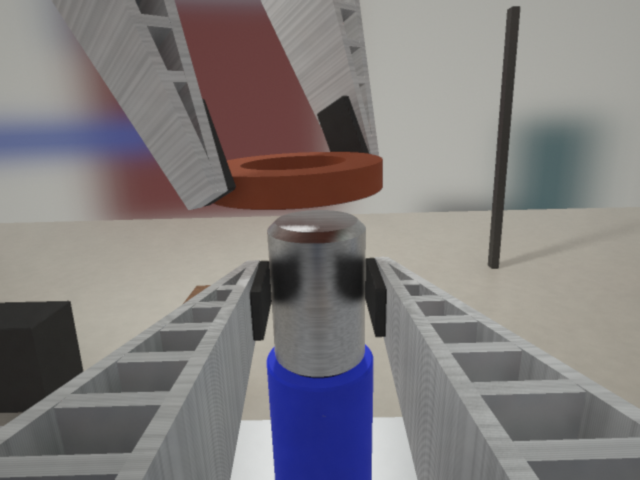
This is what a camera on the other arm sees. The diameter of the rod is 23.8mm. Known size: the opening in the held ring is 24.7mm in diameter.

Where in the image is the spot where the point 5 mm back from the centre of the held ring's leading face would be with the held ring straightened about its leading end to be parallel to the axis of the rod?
(294, 168)

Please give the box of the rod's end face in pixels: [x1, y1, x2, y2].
[275, 210, 357, 232]

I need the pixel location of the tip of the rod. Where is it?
(316, 220)

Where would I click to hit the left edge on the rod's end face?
(275, 221)

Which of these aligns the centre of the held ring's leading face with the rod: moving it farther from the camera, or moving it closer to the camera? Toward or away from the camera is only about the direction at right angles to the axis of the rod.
Closer

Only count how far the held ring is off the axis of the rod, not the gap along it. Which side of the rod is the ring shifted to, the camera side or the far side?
The far side, 1.5 mm.

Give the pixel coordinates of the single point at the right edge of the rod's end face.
(357, 218)

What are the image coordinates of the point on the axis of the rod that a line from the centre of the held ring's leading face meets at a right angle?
(315, 190)

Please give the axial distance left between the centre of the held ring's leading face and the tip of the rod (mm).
7.2

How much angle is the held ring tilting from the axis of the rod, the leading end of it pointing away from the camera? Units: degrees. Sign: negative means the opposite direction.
-1

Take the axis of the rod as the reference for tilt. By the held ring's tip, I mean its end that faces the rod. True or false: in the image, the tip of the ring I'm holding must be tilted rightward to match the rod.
False

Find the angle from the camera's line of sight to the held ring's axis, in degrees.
80

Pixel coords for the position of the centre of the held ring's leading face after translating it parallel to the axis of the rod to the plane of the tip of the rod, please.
(296, 219)

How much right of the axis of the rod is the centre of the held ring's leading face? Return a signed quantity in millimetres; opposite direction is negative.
-4.8

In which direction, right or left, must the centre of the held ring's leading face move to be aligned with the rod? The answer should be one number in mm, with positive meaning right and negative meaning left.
4.8

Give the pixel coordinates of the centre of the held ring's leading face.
(295, 189)
